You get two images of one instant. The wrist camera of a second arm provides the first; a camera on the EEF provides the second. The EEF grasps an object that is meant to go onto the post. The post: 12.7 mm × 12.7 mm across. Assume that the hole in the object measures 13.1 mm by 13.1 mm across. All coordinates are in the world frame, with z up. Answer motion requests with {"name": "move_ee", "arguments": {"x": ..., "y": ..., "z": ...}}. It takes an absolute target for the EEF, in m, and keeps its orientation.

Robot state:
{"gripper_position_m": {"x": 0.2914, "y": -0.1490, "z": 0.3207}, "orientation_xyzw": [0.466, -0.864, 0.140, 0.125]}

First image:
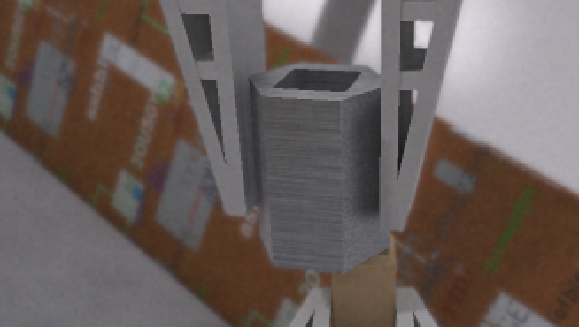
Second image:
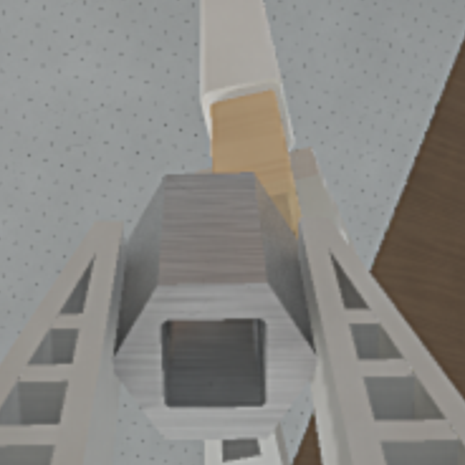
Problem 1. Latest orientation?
[0.466, -0.864, 0.140, 0.125]
